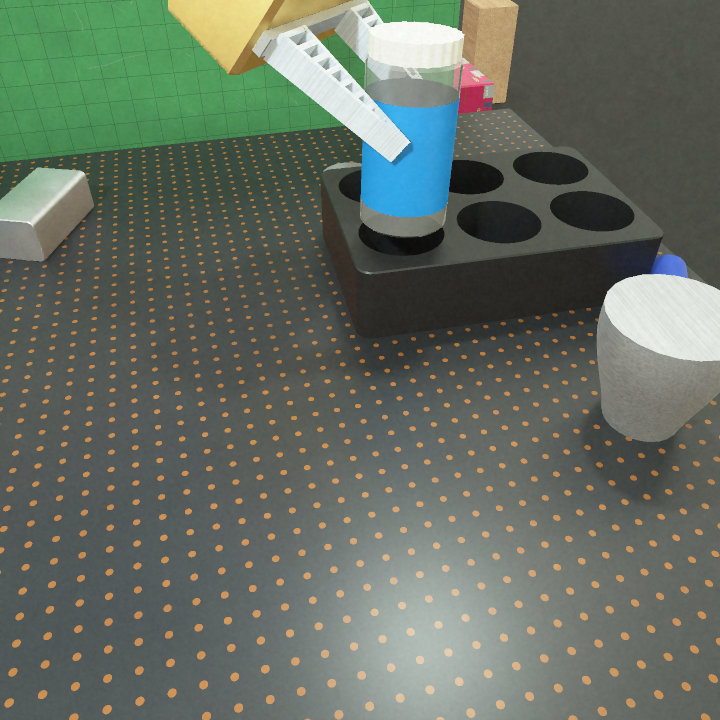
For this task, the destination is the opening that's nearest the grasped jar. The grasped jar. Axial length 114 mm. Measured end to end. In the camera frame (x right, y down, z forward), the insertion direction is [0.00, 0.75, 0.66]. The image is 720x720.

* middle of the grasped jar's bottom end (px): (402, 219)
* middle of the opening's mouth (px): (401, 232)
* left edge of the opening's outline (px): (358, 231)
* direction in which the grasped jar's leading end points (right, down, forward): [-0.03, 0.79, 0.62]
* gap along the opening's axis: 10.2 mm
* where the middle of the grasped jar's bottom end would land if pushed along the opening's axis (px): (401, 232)
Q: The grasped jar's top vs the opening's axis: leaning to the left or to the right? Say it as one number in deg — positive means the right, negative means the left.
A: 2
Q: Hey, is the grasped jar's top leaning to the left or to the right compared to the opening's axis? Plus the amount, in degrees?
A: 2° right
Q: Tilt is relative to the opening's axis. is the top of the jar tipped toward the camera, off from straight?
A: no
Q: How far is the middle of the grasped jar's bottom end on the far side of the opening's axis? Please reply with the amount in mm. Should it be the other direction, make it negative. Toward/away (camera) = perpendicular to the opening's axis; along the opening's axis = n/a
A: -0.1
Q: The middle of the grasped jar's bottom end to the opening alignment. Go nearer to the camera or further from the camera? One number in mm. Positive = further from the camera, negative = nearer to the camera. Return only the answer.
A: 0.1
